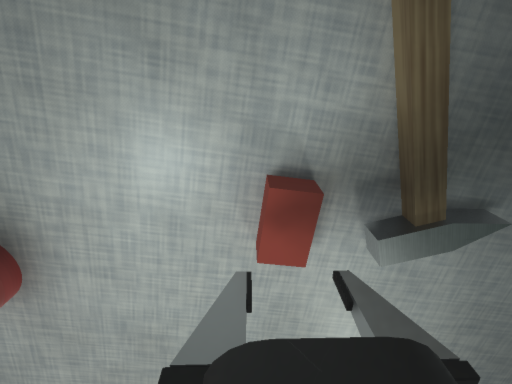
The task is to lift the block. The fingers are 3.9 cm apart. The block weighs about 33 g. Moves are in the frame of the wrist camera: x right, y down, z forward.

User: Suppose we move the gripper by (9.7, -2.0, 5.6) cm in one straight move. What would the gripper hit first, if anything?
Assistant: The hammer

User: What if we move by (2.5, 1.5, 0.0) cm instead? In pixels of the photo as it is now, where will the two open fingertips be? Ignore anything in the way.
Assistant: (304, 306) and (384, 305)

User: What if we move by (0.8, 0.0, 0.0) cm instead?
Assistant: (268, 274) and (349, 273)

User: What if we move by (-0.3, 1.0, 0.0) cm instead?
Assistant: (245, 296) and (326, 295)

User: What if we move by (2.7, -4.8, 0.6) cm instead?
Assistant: (305, 174) and (382, 174)

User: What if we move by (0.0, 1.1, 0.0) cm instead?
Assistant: (251, 296) and (332, 295)
